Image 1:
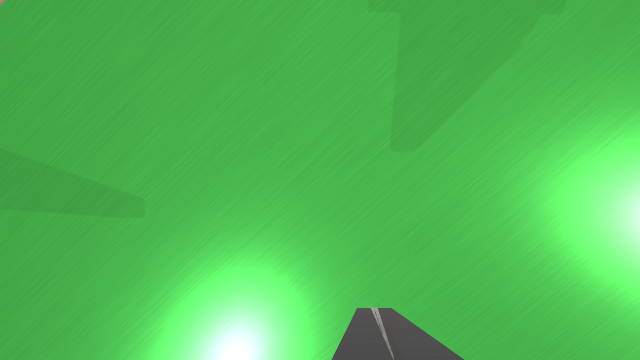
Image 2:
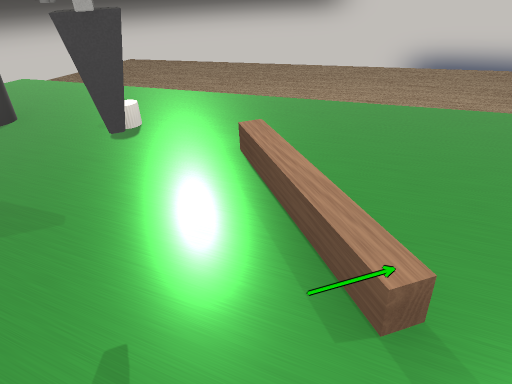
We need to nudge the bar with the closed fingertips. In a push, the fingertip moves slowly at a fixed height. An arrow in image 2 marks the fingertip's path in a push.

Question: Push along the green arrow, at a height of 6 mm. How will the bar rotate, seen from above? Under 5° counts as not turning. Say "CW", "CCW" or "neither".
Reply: CCW

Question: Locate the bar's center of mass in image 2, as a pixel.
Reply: [299, 187]
